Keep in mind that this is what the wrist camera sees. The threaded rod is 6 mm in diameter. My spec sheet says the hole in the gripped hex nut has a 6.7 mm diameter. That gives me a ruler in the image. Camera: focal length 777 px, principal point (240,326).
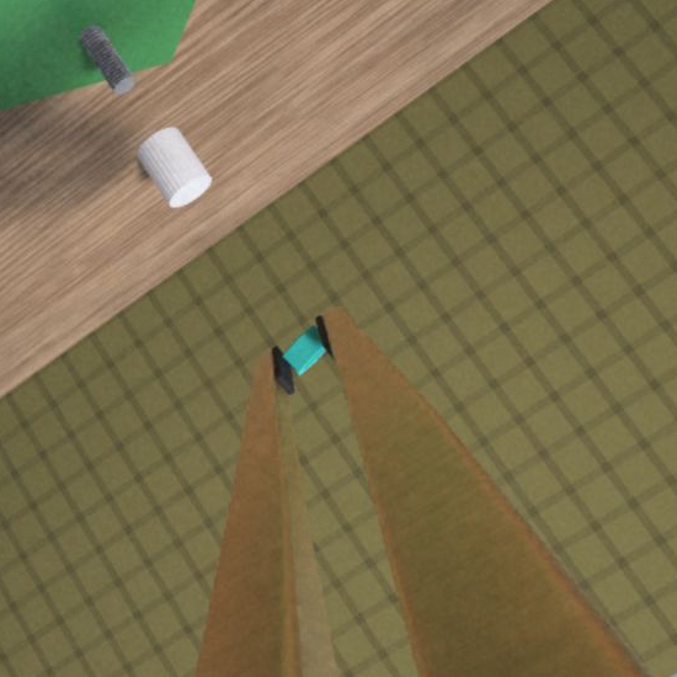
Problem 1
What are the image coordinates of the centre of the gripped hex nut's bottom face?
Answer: (298,342)

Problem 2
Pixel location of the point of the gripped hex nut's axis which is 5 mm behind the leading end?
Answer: (314,358)

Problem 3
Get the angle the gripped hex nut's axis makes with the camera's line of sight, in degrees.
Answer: 82°

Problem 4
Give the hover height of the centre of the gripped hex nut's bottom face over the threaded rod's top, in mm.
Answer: 72 mm

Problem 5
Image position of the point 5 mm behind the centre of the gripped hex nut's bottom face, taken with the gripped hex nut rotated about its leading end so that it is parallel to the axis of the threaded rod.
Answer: (311,360)

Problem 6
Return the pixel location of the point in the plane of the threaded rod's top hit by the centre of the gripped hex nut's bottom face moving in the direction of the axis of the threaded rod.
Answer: (126,87)

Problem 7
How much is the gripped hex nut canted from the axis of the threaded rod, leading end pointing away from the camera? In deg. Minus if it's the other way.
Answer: 2

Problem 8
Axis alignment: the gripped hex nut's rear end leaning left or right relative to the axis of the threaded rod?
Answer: Right

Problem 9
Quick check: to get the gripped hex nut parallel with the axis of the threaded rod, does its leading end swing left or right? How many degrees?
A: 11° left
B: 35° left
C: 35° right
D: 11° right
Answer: D

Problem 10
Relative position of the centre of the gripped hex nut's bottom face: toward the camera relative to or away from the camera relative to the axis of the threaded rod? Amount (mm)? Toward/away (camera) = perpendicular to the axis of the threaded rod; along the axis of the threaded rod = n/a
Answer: Away, 1 mm

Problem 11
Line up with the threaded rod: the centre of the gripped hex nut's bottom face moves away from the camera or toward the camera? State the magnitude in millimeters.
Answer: Toward, 1 mm
